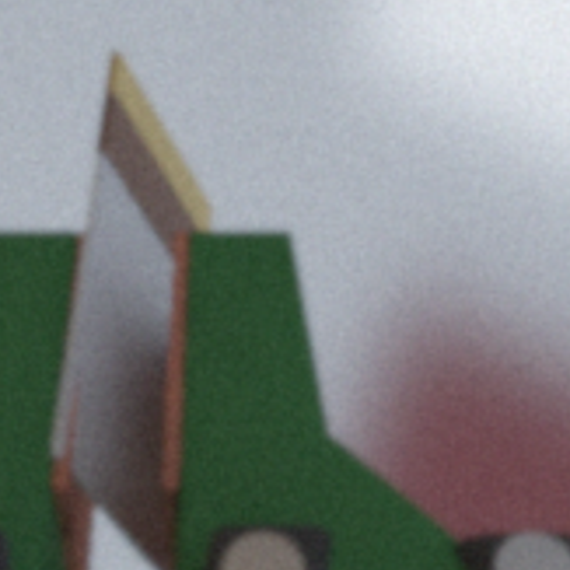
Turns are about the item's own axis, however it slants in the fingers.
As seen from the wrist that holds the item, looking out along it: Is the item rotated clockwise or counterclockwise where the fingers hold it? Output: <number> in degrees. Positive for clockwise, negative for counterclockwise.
-20
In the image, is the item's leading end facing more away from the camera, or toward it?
away
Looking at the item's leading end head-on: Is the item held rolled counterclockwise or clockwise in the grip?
clockwise
